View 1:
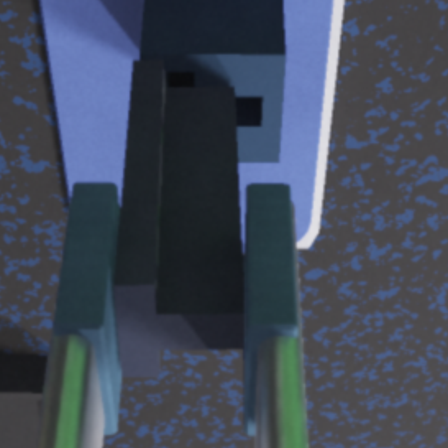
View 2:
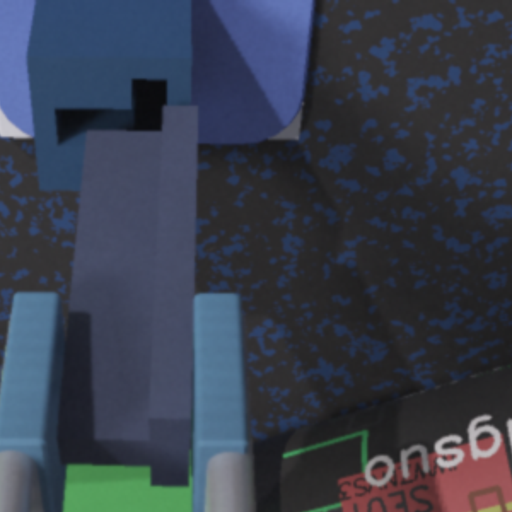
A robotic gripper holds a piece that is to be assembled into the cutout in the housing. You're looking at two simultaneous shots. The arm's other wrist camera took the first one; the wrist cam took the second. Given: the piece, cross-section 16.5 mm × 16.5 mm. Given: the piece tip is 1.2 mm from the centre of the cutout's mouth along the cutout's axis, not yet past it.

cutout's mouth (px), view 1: (213, 111)
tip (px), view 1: (185, 103)
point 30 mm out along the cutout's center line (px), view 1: (210, 243)
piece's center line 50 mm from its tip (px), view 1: (182, 311)
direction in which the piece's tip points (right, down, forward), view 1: [-0.02, -0.68, 0.74]
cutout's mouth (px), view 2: (111, 127)
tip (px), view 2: (142, 147)
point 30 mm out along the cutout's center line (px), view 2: (102, 260)
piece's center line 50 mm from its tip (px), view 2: (125, 425)
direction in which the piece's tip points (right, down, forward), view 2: [0.03, -0.84, 0.55]
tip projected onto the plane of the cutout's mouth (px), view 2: (142, 142)
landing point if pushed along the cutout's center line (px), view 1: (185, 99)
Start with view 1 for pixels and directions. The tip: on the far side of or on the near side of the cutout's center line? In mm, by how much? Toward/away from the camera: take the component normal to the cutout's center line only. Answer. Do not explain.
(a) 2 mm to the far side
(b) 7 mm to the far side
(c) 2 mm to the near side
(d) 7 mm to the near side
c
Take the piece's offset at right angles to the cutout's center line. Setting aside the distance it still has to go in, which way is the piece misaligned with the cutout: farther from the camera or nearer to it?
Nearer
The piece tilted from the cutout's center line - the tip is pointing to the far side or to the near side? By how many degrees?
far side, 7.9°
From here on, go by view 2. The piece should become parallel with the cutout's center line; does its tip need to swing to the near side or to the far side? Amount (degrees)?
far side, 8.0°
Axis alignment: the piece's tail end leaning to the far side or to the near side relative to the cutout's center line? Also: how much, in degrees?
far side, 8.0°
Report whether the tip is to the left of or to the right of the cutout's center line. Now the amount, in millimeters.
right, 5 mm
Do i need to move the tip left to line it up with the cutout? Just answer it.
yes
